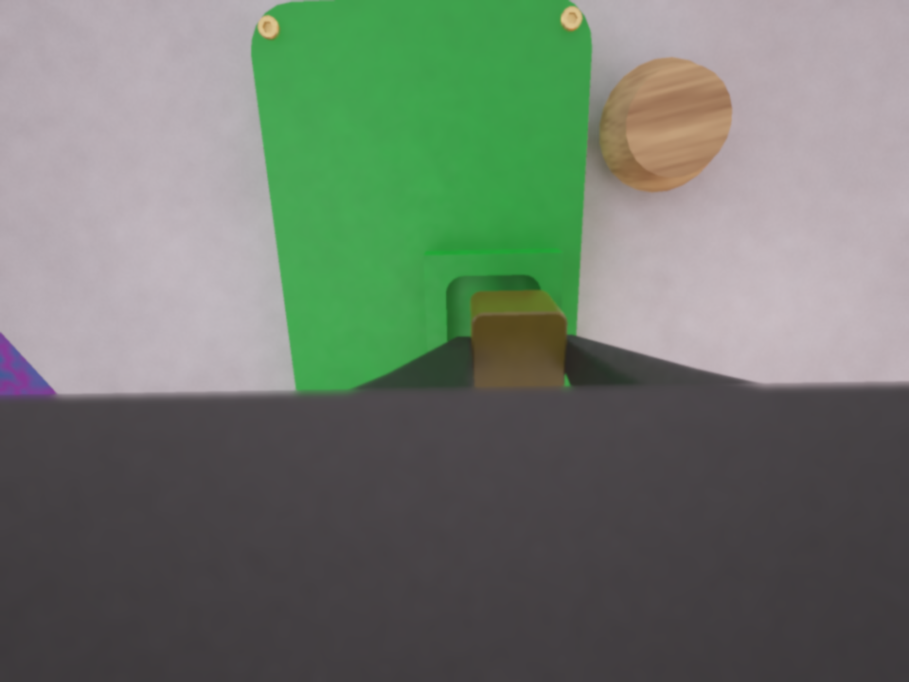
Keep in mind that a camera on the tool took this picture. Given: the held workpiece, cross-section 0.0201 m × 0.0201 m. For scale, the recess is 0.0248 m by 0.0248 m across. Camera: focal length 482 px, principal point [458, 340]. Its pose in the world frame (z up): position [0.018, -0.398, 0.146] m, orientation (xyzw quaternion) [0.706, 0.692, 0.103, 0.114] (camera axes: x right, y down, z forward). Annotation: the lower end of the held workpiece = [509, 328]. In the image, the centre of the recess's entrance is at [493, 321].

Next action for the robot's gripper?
Shift the held workpiece 3.6 mm to the left and 2.0 mm nearer to the camera. Then slide it straight in.

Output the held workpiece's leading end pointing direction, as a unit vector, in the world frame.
[0.00, 0.00, -1.00]

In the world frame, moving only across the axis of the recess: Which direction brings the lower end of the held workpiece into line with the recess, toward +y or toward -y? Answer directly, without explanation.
-y

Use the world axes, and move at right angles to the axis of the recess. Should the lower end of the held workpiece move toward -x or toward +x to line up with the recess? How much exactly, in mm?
1.0 mm -x

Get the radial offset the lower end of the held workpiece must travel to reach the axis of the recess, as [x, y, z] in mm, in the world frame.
[-1.0, -4.0, 0.0]
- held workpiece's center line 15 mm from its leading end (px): [515, 347]
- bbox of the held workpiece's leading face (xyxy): [471, 291, 548, 364]
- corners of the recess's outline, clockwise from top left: [445, 276], [541, 274], [539, 365], [447, 366]
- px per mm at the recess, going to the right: 3.8
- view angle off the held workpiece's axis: 17.1 degrees
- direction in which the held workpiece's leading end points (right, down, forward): [0.01, -0.30, 0.95]
